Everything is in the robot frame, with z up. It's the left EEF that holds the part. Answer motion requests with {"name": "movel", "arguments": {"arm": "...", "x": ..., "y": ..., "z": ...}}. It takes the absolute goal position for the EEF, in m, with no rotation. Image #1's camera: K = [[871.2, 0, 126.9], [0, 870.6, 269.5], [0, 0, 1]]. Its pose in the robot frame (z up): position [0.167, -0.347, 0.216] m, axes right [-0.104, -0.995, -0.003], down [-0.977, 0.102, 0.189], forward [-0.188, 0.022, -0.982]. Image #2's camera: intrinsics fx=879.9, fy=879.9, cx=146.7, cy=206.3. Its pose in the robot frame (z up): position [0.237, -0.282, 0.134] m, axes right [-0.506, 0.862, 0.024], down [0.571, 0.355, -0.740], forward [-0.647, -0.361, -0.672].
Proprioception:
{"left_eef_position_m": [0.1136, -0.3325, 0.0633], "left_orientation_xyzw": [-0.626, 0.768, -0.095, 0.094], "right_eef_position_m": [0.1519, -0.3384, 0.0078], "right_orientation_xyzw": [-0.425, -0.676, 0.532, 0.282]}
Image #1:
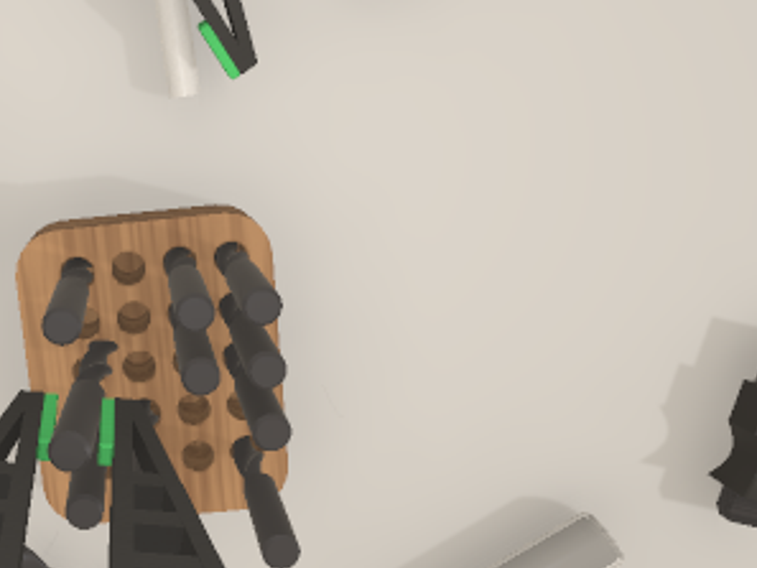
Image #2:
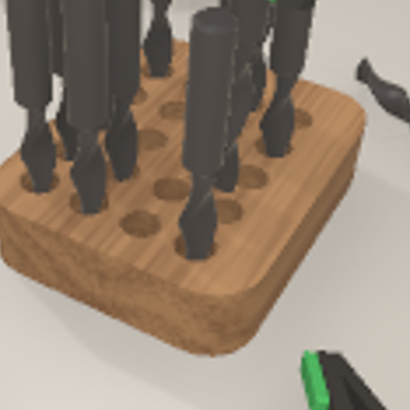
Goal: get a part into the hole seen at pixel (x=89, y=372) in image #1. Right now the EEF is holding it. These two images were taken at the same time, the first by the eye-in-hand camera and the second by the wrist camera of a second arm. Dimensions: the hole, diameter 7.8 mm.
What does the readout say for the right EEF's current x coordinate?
0.1519 m
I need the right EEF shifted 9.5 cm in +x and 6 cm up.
{"name": "movel", "arguments": {"arm": "right", "x": 0.2469, "y": -0.3384, "z": 0.0678}}
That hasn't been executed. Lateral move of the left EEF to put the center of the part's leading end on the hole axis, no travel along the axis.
{"name": "movel", "arguments": {"arm": "left", "x": 0.1075, "y": -0.3284, "z": 0.0633}}
